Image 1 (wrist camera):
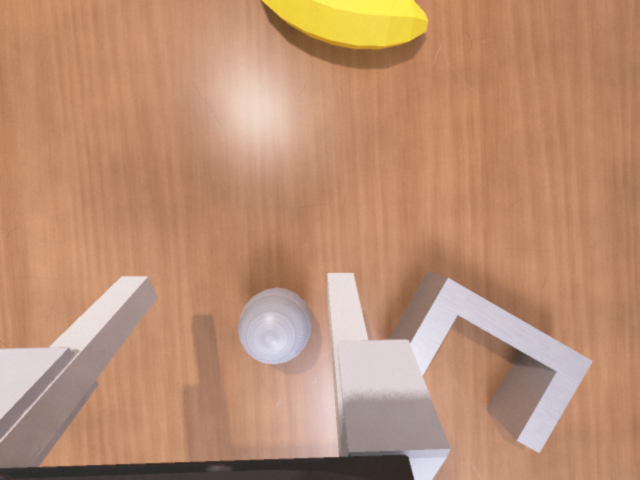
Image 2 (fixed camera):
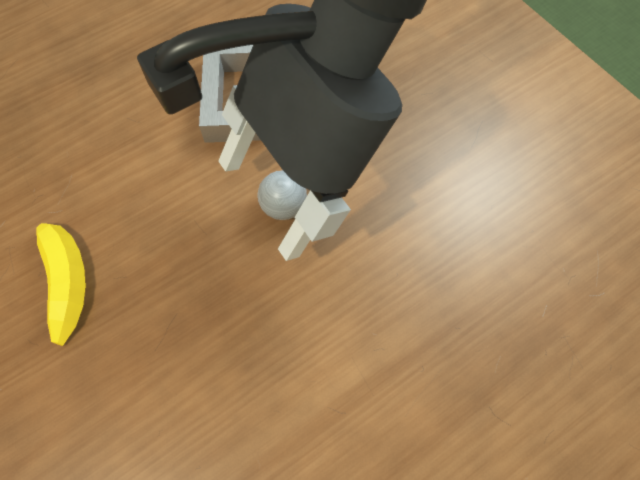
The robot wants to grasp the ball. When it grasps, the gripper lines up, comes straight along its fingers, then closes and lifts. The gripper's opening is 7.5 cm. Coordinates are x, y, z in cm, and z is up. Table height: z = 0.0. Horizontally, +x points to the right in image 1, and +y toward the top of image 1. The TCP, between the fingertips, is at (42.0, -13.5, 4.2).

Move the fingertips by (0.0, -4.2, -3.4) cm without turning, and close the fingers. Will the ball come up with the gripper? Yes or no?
No

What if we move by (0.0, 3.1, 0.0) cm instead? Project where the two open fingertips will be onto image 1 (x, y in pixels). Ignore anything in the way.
(152, 215) and (327, 213)

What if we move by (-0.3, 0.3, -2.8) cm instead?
(181, 271) and (319, 268)

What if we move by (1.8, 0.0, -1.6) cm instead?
(210, 279) and (360, 276)

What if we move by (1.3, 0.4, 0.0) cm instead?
(184, 276) and (356, 273)

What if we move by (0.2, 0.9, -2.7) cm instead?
(190, 258) and (328, 256)
